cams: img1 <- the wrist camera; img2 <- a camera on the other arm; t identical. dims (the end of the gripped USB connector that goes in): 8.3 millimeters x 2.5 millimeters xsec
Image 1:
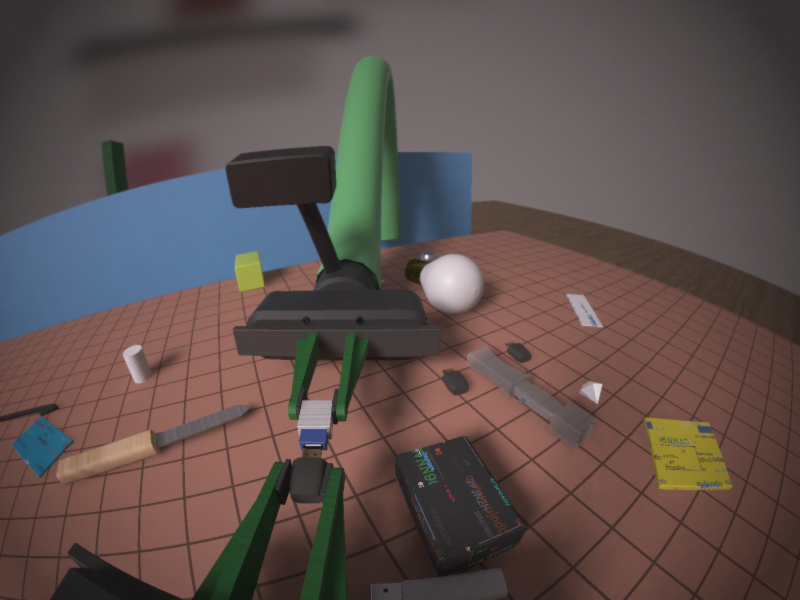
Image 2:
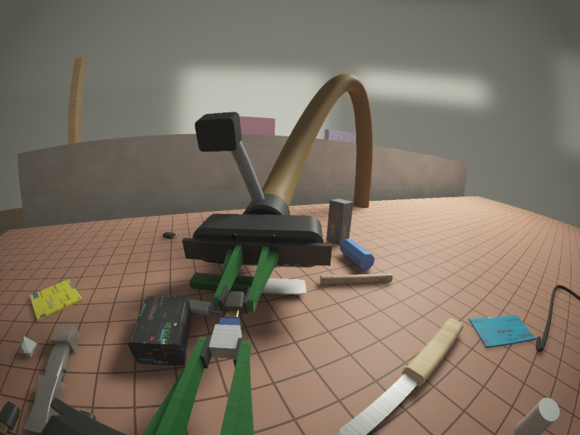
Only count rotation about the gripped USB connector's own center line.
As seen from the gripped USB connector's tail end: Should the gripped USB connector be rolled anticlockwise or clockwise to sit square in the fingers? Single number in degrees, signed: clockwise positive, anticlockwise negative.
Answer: 0
